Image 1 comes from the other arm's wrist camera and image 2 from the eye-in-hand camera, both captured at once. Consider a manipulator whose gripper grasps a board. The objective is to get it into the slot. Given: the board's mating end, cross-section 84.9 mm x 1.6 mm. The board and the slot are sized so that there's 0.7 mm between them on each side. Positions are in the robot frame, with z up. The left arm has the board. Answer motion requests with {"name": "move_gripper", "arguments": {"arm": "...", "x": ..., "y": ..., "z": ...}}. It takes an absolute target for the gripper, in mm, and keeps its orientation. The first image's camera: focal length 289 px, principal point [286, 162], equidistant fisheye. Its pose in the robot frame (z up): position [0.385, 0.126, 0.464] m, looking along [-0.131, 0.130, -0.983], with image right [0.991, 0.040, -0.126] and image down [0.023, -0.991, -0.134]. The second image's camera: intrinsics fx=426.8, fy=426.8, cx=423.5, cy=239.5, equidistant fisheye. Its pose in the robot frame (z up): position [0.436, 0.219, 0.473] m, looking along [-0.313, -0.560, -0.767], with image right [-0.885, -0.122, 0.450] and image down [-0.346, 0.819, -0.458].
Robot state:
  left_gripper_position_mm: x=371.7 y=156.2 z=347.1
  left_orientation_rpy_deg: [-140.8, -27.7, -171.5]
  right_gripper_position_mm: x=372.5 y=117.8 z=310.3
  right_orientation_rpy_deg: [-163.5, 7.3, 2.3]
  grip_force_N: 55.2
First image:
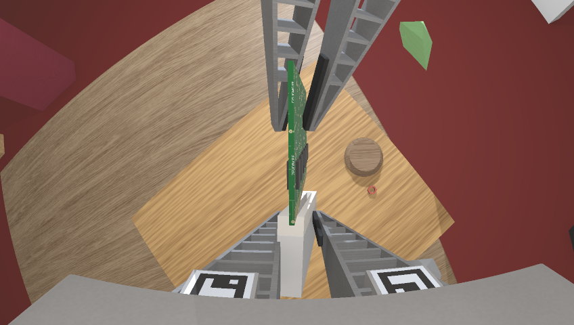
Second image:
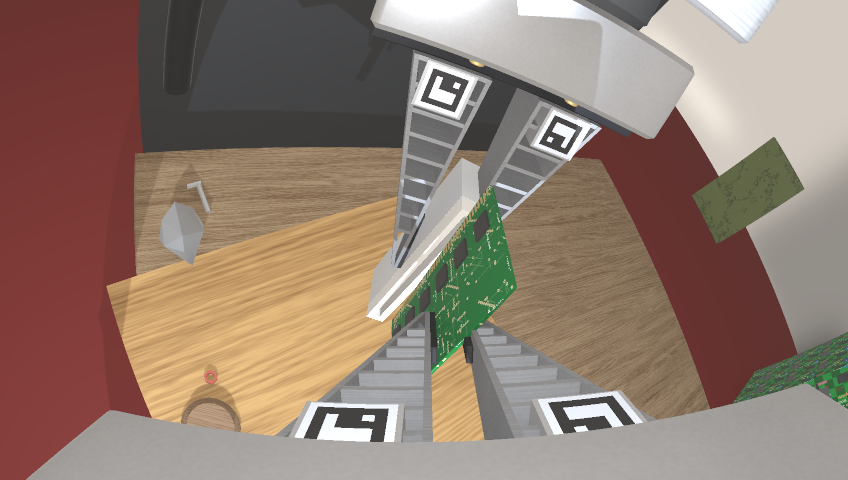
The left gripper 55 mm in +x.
{"name": "move_gripper", "arguments": {"arm": "left", "x": 426.7, "y": 156.2, "z": 347.1}}
